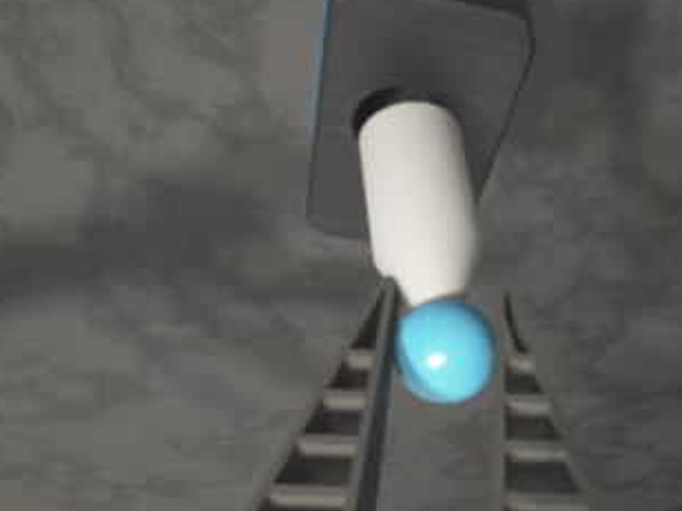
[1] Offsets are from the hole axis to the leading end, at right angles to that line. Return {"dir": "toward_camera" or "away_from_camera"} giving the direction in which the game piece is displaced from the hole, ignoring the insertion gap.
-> {"dir": "toward_camera"}
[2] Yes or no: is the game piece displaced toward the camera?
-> Yes
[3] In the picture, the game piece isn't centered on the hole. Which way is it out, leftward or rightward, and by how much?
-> Rightward, 3 mm
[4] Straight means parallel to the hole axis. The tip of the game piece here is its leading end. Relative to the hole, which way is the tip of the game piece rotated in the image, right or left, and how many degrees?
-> Left, 7 degrees
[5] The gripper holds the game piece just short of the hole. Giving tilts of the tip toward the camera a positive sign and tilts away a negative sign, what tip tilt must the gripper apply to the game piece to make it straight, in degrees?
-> -8°
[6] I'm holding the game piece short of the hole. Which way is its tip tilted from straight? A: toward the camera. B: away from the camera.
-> A
